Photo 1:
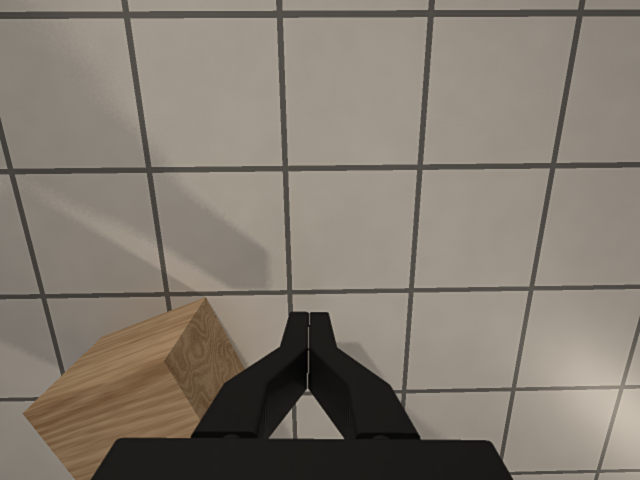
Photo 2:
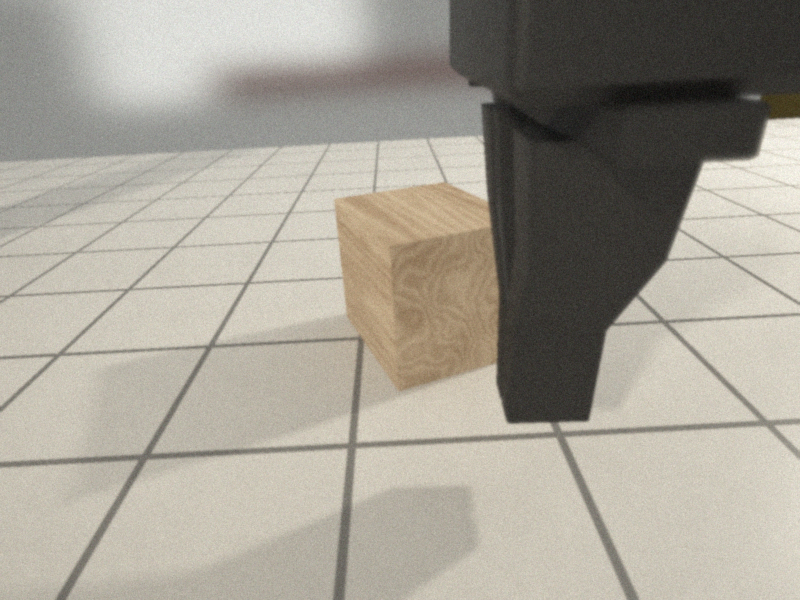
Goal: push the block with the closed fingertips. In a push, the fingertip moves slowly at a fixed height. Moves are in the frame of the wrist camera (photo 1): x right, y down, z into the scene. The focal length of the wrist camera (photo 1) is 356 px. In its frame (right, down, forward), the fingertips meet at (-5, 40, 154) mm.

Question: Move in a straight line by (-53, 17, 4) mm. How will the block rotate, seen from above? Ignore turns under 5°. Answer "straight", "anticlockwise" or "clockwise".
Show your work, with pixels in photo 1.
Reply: The push goes from (308, 331) to (190, 367).
In photo 1, it goes mostly left.
The center of mass is at (154, 389). Projected to the push's height, it's at (159, 381).
The push's line passes through the center of mass.
Pushing left, through the center of mass, slides it with almost no turn.
Answer: straight

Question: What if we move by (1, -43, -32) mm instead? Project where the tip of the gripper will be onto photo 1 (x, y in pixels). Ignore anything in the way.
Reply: (309, 229)
